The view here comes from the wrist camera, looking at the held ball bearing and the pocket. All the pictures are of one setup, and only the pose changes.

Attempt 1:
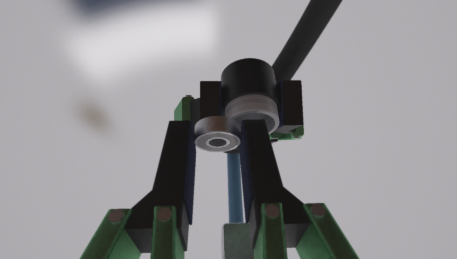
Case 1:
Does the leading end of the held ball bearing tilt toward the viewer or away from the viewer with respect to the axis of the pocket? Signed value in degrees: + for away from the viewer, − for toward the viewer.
-2.3

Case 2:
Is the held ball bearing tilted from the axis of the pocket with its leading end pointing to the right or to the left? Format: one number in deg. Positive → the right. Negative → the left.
0.2

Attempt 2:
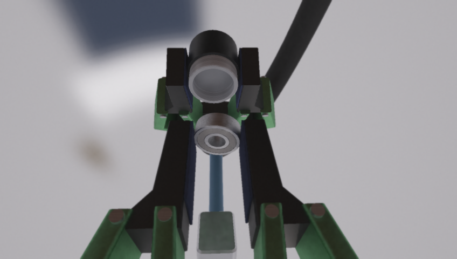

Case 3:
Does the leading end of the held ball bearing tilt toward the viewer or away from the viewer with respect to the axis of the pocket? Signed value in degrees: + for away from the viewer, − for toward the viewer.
1.2

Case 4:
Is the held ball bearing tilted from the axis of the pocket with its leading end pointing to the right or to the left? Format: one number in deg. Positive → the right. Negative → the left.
6.5

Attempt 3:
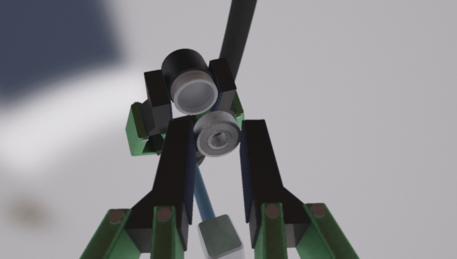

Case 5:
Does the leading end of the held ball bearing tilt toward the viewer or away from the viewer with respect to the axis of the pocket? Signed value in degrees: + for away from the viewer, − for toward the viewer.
10.1

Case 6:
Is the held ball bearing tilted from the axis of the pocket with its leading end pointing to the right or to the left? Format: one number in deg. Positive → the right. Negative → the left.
1.0

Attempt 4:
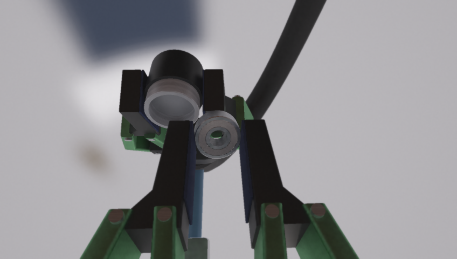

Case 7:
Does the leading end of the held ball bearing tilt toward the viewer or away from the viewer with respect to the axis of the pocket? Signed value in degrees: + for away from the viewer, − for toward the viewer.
25.6

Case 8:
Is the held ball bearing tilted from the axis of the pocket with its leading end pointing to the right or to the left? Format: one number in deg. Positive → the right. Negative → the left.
-2.9

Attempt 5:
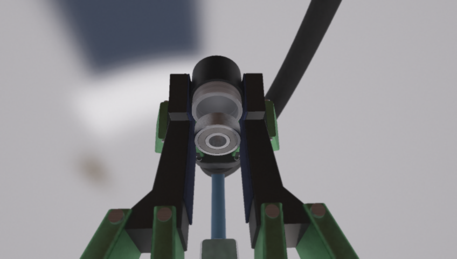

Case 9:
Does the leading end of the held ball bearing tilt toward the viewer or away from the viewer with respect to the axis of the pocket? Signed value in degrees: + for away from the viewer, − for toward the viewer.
0.0

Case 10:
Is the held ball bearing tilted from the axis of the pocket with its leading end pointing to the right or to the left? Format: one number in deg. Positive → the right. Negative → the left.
0.0

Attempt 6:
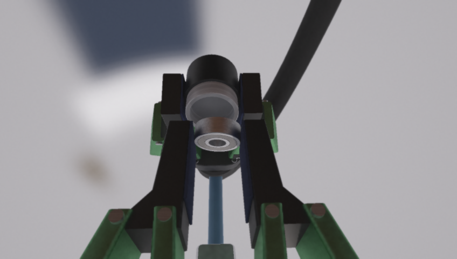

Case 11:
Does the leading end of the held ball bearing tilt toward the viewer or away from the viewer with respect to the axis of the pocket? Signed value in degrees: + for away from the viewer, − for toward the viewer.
-16.8

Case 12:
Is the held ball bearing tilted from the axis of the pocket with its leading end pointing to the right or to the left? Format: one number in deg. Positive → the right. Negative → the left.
3.0

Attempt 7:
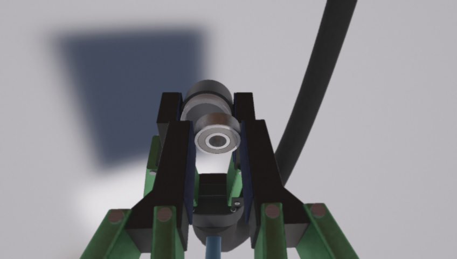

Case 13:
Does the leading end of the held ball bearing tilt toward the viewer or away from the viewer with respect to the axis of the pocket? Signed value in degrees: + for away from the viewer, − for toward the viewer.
-21.0

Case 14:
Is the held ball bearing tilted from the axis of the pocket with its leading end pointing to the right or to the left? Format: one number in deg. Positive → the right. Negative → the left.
-3.0
